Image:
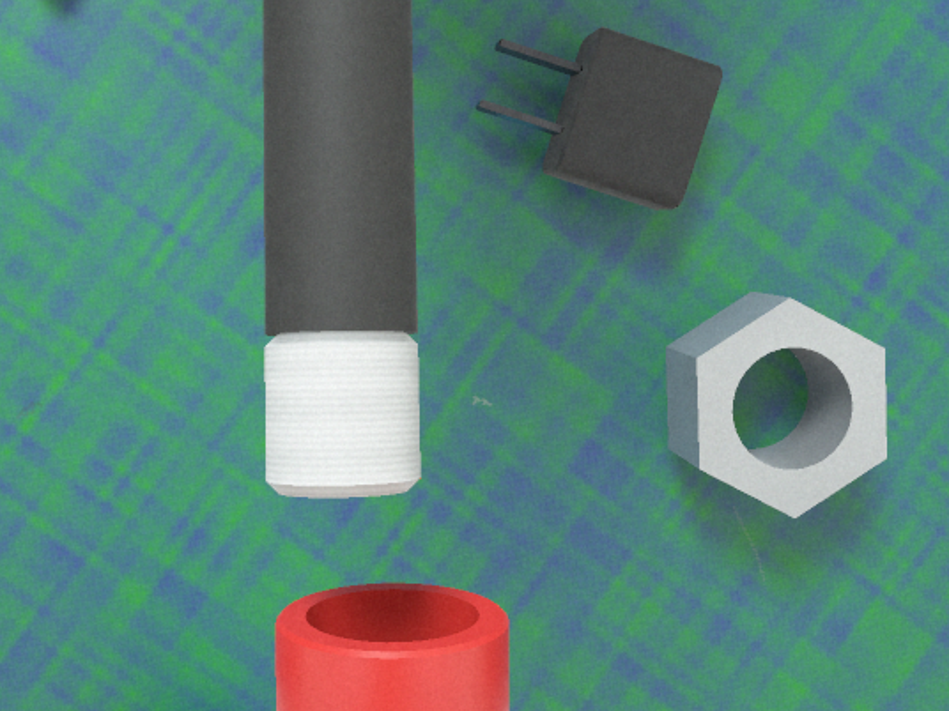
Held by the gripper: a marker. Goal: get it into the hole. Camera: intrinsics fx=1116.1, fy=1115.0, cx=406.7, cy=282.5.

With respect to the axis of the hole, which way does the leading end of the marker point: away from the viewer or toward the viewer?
Toward
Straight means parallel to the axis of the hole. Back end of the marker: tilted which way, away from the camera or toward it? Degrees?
Away from the camera, 6°
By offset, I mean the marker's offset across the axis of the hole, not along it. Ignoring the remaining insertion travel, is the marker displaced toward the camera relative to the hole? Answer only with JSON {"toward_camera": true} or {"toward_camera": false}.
{"toward_camera": true}
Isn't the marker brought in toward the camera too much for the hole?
Yes
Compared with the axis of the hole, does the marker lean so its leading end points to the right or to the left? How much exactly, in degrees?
Right, 1°
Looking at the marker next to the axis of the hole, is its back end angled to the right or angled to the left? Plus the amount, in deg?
Left, 1°
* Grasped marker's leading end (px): (343, 491)
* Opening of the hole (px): (392, 613)
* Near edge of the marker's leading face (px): (342, 497)
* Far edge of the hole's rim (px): (390, 589)
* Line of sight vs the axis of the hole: 73°
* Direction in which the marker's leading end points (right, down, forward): [0.02, 1.00, -0.09]
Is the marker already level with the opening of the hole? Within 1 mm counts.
No
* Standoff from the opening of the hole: 11.2 mm
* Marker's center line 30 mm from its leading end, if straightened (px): (342, 118)
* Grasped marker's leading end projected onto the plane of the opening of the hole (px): (343, 629)
